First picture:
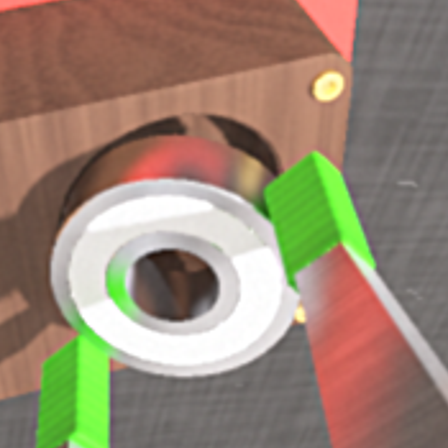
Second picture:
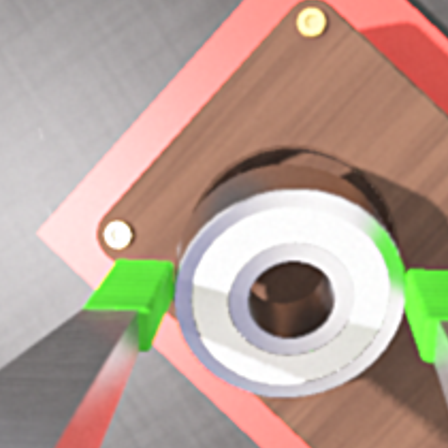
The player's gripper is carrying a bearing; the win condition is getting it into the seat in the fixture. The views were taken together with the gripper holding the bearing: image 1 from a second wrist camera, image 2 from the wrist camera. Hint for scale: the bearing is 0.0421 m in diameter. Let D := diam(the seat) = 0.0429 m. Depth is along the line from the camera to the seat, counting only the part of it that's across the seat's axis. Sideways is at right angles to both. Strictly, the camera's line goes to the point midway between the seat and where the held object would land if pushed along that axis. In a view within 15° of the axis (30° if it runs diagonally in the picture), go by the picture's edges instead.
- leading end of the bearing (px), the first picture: [180, 237]
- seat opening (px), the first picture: [173, 212]
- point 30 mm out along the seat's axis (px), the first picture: [227, 327]
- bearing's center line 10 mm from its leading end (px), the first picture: [175, 271]
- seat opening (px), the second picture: [291, 252]
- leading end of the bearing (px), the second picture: [284, 267]
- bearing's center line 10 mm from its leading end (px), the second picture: [289, 290]
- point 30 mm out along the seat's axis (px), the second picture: [273, 262]
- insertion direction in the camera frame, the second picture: [0.07, -0.07, 1.00]
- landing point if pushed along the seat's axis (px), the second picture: [289, 264]
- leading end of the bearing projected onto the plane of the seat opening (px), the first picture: [166, 205]
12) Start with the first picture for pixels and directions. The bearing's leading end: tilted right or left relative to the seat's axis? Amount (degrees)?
19 deg right
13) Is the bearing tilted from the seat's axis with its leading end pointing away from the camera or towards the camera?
away
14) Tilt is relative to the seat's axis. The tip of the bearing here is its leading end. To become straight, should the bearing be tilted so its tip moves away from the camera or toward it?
It should be tilted so its tip moves toward the camera.
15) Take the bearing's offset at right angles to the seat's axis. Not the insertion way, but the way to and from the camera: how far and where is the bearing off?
2.4 mm too close to the camera
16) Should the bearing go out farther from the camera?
Yes
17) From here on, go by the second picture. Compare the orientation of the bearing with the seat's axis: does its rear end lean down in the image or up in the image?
down
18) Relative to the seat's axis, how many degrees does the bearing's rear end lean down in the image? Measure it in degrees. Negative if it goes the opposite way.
21
